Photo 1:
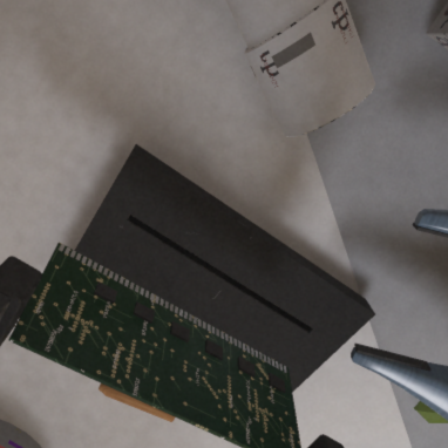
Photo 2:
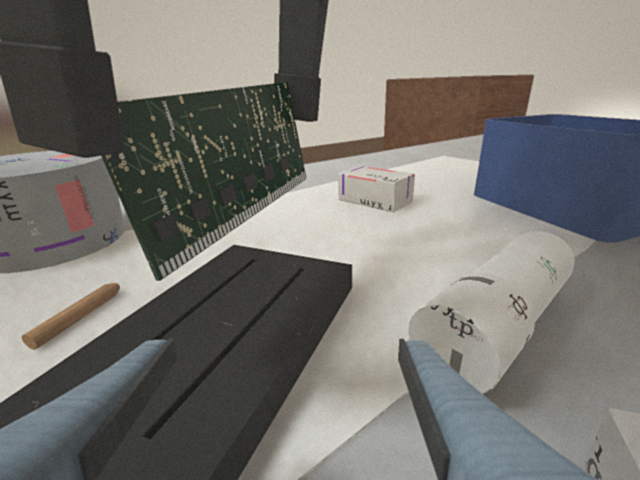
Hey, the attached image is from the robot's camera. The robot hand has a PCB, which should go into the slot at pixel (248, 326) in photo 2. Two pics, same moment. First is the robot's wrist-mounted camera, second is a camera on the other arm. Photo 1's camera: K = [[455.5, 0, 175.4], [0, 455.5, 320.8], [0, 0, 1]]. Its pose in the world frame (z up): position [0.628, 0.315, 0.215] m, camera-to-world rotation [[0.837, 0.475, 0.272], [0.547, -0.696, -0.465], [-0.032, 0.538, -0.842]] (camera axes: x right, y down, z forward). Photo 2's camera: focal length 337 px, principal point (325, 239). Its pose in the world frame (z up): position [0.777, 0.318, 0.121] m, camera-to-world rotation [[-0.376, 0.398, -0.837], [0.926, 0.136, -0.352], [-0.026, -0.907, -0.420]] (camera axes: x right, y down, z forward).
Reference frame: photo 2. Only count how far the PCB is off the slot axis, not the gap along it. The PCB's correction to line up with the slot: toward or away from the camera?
Toward
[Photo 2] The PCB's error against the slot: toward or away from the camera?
Away
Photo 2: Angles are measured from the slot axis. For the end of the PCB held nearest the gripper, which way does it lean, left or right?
left
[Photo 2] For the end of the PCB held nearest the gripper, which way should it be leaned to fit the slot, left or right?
right
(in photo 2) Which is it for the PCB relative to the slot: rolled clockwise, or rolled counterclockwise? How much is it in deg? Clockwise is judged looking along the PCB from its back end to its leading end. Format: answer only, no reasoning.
0.0 degrees
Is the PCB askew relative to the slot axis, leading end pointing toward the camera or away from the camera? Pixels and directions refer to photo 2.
Toward
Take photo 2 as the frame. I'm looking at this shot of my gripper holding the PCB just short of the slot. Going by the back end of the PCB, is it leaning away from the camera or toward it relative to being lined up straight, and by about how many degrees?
Away from the camera, 2.7°
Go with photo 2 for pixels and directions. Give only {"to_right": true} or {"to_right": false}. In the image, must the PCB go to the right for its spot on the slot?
{"to_right": false}
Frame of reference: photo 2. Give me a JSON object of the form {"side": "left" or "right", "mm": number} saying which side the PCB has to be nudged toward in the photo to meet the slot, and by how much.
{"side": "left", "mm": 7.7}
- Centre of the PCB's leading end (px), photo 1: (183, 311)
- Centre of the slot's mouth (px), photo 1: (226, 277)
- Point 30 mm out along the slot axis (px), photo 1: (230, 313)
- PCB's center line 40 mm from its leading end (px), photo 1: (175, 398)
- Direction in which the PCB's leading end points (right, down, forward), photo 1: [0.07, -0.65, 0.76]
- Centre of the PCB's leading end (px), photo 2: (253, 214)
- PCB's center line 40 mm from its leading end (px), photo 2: (224, 108)
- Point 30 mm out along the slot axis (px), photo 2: (238, 258)
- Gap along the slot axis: 39.5 mm
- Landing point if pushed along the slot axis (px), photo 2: (264, 298)
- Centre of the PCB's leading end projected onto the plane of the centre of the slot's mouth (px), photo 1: (184, 264)
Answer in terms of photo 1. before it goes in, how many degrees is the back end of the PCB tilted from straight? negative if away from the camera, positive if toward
-7.8°
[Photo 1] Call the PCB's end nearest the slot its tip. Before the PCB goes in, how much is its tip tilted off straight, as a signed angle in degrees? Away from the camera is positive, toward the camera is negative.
-7.8°
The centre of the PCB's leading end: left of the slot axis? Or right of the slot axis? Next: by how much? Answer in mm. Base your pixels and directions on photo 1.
Left, 17.6 mm
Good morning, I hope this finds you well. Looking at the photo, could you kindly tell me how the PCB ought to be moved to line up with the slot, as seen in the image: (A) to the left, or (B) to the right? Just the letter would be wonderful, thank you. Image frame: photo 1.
B
